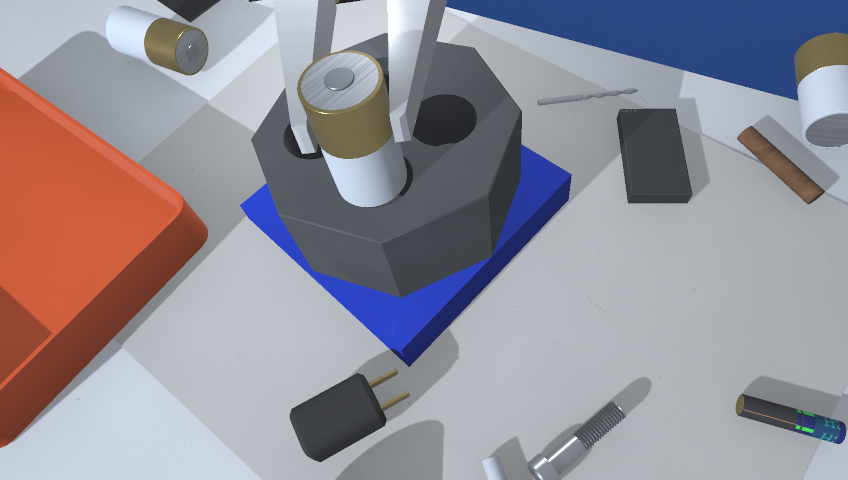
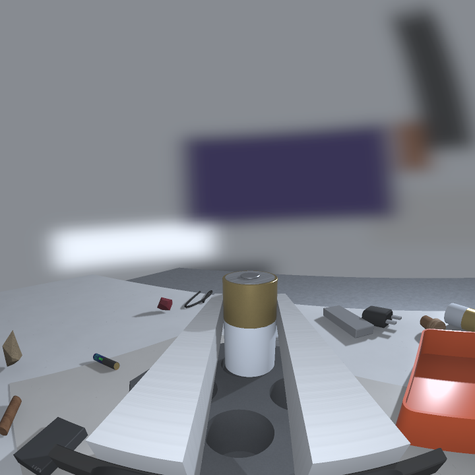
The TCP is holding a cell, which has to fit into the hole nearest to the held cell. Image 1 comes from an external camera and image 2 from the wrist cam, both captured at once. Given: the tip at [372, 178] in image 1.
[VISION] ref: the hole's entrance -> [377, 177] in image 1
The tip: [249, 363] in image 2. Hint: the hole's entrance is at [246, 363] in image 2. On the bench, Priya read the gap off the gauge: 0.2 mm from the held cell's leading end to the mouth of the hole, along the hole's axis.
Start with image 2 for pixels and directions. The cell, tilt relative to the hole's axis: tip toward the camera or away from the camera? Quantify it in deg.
0°
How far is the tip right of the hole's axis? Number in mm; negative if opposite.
2.5
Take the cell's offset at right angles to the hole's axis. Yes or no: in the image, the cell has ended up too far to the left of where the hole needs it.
No
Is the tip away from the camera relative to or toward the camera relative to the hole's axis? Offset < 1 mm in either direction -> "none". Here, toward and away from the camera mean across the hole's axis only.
none
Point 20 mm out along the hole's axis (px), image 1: [368, 150]
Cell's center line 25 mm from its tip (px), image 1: [360, 142]
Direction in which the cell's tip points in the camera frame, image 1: [0.12, 0.51, 0.85]
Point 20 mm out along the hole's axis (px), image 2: [246, 338]
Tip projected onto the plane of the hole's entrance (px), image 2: [249, 363]
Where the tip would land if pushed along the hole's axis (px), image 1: [372, 178]
